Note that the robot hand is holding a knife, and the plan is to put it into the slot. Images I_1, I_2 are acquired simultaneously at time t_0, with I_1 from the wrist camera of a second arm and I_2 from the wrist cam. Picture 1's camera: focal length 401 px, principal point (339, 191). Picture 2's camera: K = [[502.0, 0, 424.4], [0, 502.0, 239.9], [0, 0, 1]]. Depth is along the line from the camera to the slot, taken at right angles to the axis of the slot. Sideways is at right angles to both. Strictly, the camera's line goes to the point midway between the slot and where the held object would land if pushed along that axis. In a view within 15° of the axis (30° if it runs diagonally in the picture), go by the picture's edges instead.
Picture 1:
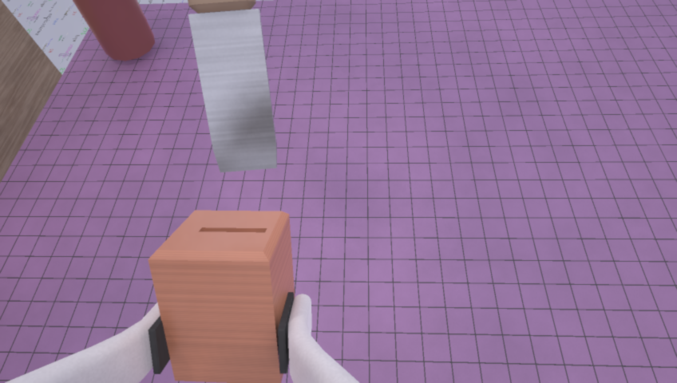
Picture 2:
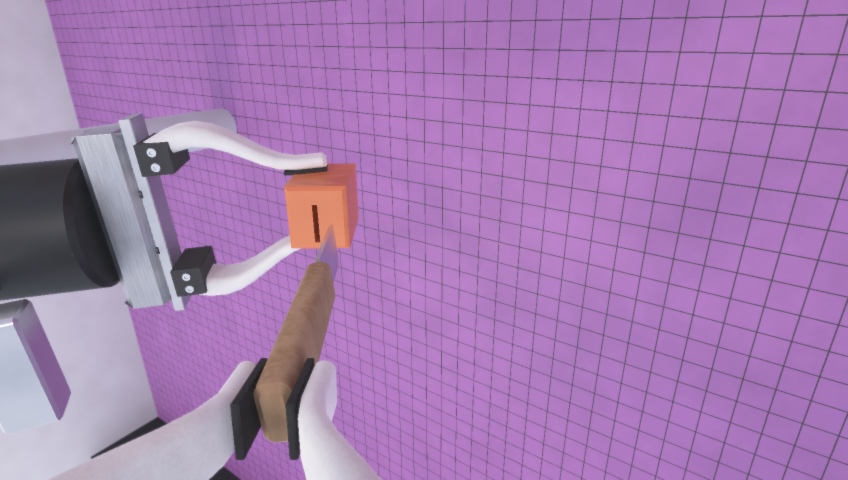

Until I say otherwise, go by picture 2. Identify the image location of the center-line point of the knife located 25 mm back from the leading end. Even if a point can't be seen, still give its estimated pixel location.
(328, 260)
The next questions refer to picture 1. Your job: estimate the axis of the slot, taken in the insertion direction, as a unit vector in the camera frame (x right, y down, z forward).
[0.02, 0.93, 0.37]
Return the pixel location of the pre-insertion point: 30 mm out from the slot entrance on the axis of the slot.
(221, 140)
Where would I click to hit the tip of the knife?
(248, 169)
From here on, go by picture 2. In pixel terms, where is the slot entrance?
(316, 224)
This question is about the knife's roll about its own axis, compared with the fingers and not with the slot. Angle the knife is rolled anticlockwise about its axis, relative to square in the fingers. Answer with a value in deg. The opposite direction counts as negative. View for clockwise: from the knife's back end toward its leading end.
+5.6
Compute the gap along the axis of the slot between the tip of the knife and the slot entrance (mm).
16.6
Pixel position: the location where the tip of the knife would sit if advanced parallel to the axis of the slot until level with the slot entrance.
(339, 230)
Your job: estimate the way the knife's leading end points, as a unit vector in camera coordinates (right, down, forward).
[-0.05, -0.34, 0.94]
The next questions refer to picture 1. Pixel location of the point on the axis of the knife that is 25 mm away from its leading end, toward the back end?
(237, 94)
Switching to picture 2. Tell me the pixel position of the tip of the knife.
(334, 242)
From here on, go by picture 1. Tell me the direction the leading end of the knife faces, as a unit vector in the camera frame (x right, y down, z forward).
[0.07, 0.94, 0.33]
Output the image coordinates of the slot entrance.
(232, 230)
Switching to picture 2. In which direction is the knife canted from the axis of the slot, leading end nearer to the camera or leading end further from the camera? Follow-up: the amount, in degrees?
4.0° further
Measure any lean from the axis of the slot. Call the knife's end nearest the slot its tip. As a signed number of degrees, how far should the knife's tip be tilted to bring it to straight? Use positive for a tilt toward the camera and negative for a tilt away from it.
+4.0°
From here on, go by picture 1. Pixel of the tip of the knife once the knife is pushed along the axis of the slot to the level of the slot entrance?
(253, 214)
